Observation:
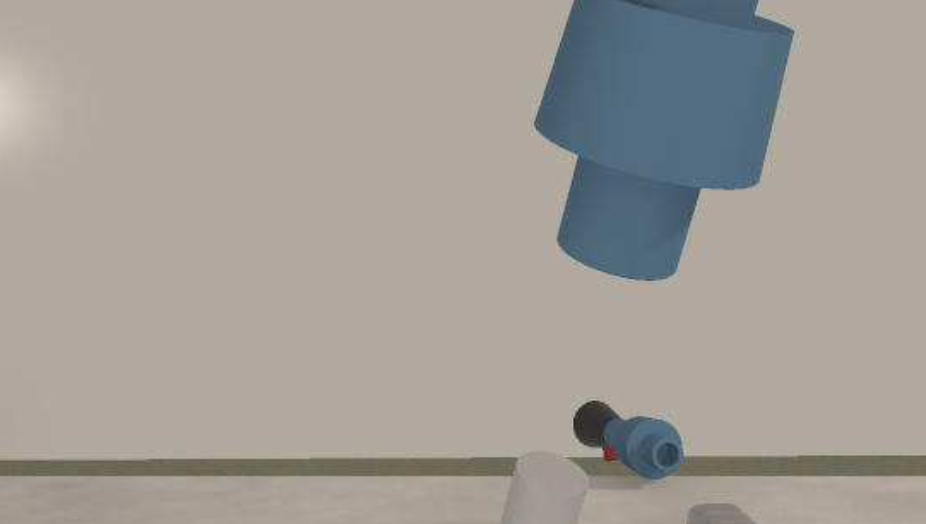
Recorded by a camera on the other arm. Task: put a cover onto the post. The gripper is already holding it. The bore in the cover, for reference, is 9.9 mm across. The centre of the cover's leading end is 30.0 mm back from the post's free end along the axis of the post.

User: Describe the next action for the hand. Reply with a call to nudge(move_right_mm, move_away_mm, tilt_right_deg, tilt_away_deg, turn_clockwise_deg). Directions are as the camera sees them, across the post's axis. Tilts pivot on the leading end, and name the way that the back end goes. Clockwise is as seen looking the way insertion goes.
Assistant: nudge(-0.2, 0.1, 0, 0, 0)

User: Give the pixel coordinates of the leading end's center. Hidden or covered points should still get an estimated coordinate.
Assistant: (615, 255)

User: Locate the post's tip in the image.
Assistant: (552, 472)

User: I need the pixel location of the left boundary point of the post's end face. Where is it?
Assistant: (516, 461)

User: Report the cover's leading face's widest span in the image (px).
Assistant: 123

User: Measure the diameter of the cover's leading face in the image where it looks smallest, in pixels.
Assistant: 39

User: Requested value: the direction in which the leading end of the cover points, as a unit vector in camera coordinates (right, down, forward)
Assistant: [-0.20, 0.93, 0.31]

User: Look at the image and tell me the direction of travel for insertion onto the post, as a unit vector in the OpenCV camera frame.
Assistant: [-0.20, 0.93, 0.31]

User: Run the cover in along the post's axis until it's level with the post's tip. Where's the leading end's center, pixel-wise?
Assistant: (553, 473)

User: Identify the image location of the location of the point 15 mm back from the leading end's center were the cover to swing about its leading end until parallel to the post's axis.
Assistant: (650, 132)

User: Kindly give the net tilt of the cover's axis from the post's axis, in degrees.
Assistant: 0
